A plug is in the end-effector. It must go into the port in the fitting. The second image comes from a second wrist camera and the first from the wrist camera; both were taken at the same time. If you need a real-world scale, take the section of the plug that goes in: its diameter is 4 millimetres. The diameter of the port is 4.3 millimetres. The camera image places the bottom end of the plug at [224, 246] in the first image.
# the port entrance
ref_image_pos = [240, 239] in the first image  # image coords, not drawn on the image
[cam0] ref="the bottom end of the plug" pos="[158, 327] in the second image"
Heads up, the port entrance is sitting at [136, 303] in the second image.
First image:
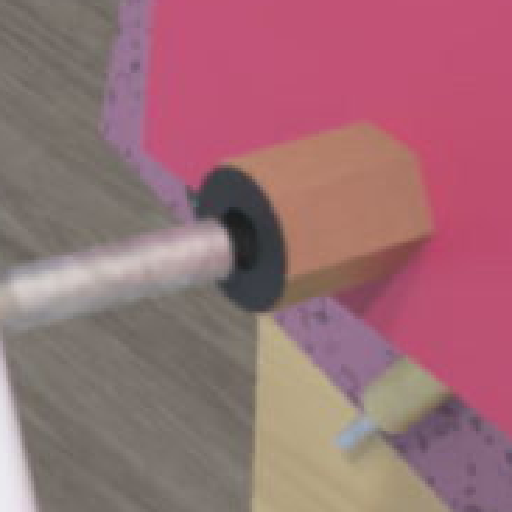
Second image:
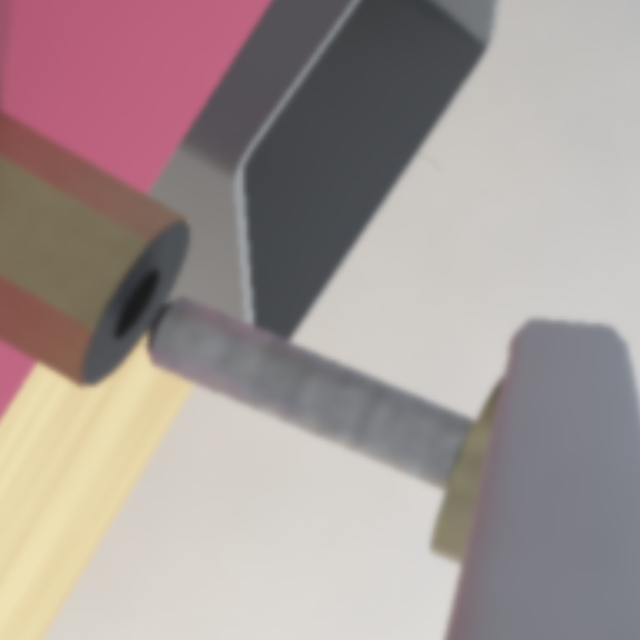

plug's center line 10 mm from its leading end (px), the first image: [84, 281]
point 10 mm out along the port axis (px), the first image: [111, 278]
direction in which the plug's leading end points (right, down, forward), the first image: [0.92, -0.21, 0.32]
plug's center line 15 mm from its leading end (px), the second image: [419, 438]
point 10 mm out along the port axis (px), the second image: [299, 398]
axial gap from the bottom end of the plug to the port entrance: 2 mm
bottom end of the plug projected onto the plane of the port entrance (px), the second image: [132, 311]
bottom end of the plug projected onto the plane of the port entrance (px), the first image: [245, 240]
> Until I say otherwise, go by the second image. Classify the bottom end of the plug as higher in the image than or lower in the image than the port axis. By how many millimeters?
0 mm
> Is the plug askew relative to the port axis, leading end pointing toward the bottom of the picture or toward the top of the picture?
down
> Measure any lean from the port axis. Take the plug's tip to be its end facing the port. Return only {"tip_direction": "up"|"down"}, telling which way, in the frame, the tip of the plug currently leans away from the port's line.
{"tip_direction": "down"}
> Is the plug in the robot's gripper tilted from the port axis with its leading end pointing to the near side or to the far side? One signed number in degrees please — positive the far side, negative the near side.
2
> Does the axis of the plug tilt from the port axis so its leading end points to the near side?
no
